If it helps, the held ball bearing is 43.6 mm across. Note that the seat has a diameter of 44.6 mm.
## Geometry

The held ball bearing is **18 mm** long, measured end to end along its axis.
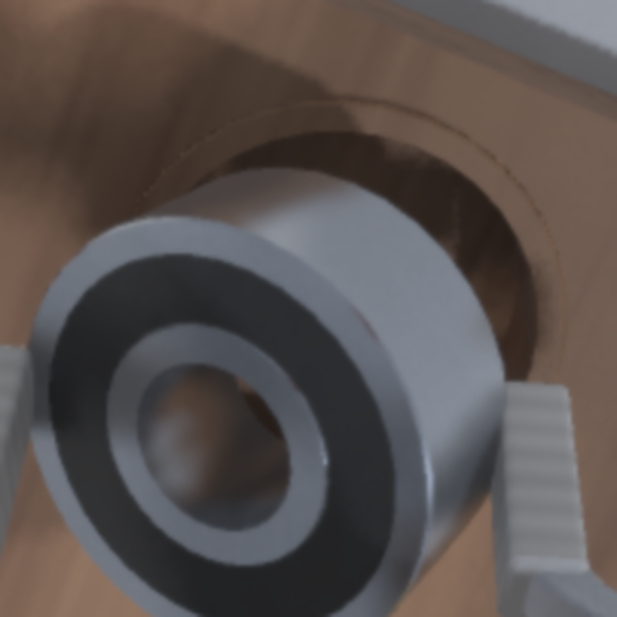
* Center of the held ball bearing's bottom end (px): (304, 376)
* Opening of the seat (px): (335, 327)
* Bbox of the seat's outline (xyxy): [134, 131, 537, 507]
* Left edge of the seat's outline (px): (134, 319)
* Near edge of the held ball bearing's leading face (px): (308, 170)
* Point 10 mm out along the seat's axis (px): (335, 363)
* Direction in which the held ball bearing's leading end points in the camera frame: [0.48, -0.28, 0.83]
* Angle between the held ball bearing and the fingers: 34°
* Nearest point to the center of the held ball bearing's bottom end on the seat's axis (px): (334, 378)
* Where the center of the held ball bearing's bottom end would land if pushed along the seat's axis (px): (307, 325)
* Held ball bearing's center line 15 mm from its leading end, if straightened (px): (300, 443)
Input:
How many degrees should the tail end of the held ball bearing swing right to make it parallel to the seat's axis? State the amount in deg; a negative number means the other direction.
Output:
+27
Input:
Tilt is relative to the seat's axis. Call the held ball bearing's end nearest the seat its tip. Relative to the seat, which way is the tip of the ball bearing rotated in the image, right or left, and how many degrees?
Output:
Right, 27 degrees
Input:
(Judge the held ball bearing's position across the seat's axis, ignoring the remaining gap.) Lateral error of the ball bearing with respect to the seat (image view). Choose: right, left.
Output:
Left
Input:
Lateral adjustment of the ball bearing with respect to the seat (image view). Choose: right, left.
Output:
Right
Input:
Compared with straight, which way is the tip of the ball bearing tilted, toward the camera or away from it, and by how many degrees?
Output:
Toward the camera, 2°
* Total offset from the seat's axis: 3.1 mm
